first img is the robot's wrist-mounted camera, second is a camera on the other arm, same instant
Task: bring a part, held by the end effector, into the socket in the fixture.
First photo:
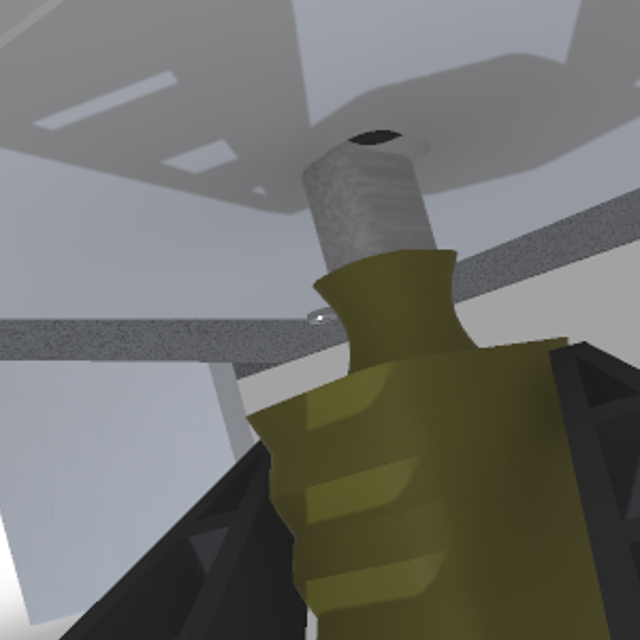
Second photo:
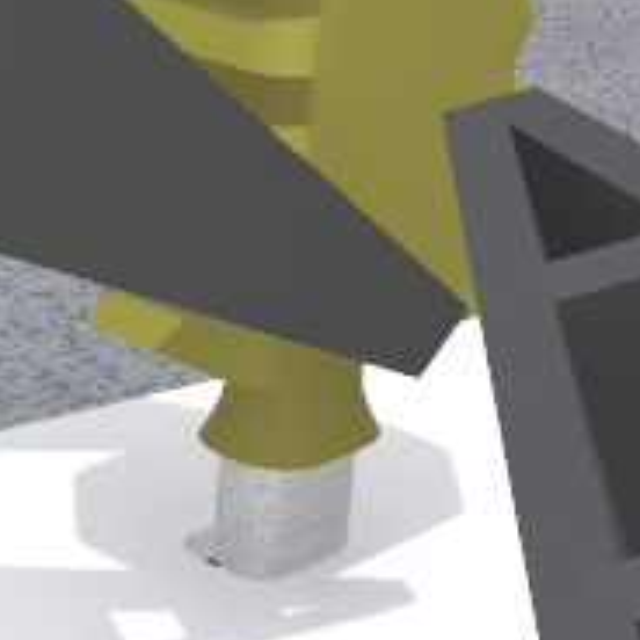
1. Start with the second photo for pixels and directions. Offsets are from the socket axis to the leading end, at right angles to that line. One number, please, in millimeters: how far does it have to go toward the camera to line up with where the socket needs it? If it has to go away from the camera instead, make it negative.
-3 mm
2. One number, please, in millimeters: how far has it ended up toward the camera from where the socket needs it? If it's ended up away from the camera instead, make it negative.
+3 mm
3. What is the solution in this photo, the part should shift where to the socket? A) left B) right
A
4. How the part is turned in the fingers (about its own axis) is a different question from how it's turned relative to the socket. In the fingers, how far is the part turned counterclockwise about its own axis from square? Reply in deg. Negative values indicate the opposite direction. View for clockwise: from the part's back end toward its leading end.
+29.5
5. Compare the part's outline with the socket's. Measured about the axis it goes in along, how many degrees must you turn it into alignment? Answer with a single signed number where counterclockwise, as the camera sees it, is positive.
-10.0 degrees
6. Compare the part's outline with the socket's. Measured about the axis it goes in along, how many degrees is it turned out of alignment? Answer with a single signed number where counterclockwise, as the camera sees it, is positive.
+10.0 degrees
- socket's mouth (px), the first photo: (379, 152)
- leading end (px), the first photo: (356, 165)
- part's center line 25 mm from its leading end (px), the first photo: (412, 362)
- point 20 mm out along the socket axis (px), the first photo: (424, 312)
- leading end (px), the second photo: (279, 551)
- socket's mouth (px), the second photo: (256, 539)
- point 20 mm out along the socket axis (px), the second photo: (271, 359)
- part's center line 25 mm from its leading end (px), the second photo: (299, 323)
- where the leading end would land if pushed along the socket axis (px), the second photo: (279, 552)
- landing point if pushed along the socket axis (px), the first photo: (356, 164)
